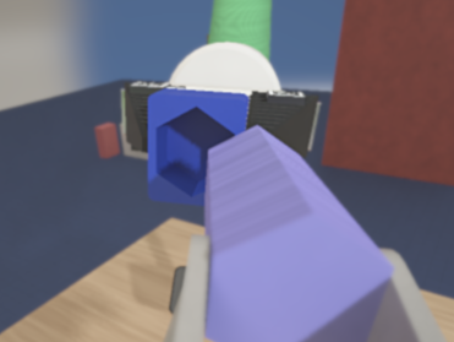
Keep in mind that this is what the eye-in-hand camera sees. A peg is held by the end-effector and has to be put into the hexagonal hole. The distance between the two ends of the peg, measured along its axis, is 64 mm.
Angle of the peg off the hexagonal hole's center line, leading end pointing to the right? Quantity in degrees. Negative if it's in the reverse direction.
-7
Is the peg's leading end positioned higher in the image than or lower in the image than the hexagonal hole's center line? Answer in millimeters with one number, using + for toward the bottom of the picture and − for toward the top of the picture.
1.1
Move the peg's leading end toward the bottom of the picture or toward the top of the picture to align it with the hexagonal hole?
up
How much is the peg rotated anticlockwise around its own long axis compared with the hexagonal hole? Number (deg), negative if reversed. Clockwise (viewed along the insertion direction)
0
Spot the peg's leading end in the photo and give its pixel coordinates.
(250, 178)
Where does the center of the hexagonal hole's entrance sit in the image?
(193, 154)
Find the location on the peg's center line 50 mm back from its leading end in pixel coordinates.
(278, 261)
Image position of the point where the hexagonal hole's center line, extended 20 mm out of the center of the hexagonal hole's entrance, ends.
(183, 170)
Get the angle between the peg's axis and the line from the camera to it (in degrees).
18 degrees
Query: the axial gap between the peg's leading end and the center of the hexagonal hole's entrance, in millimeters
20.4 mm
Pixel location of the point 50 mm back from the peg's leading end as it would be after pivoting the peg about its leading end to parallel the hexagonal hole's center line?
(243, 258)
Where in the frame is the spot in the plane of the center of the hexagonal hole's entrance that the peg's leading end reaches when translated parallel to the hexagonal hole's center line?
(251, 160)
